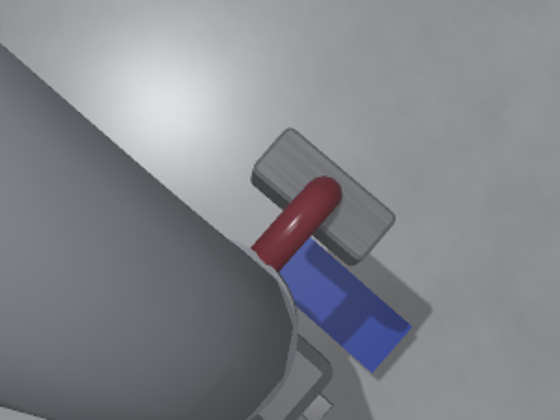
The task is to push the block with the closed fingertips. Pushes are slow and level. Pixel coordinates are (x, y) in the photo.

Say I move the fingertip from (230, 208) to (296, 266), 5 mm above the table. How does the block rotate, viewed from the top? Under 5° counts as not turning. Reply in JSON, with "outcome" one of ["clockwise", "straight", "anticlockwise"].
{"outcome": "straight"}
